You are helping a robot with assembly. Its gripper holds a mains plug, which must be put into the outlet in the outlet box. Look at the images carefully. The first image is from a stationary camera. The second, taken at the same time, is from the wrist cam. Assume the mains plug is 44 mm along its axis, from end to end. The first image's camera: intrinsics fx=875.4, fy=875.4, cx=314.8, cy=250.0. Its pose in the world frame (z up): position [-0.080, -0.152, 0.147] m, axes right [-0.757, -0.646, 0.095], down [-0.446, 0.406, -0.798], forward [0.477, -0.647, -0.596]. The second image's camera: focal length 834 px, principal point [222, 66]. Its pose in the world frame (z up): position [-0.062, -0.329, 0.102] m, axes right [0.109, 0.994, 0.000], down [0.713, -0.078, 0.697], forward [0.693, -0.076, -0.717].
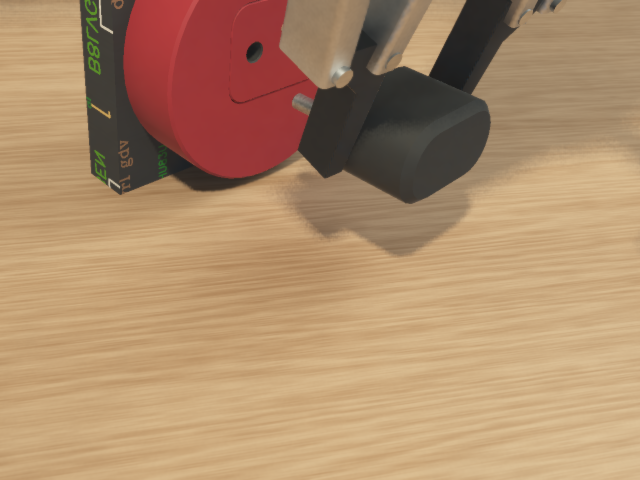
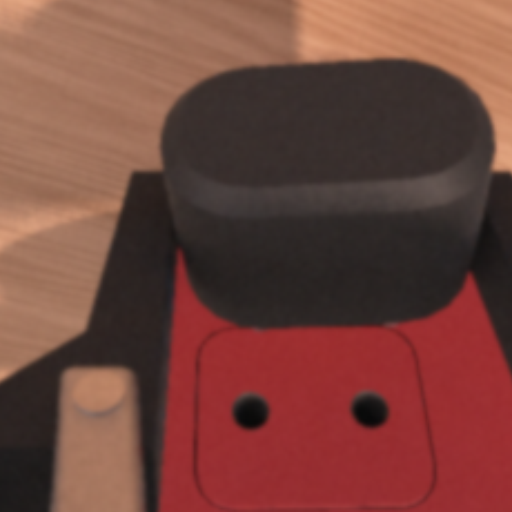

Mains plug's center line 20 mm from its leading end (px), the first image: [376, 117]
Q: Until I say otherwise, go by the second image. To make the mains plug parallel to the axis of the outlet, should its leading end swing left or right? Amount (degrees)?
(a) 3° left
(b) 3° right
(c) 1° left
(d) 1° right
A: a
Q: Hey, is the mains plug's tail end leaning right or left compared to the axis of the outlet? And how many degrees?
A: 3° left
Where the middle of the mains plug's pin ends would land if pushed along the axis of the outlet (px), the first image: [273, 65]
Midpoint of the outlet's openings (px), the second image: [310, 410]
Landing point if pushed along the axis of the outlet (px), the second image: [319, 374]
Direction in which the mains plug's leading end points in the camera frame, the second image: [0.09, 0.71, 0.70]
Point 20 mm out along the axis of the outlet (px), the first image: [330, 70]
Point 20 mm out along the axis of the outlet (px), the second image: [315, 350]
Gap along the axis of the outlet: 18.7 mm
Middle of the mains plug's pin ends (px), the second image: [325, 317]
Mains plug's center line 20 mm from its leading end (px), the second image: [324, 241]
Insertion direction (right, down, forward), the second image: [0.03, 0.72, 0.70]
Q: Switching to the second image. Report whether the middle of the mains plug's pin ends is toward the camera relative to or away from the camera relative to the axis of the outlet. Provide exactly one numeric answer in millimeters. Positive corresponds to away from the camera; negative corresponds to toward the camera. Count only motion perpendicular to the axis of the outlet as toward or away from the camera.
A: 6.1
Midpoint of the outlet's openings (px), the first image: [279, 44]
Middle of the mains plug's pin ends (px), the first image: [319, 90]
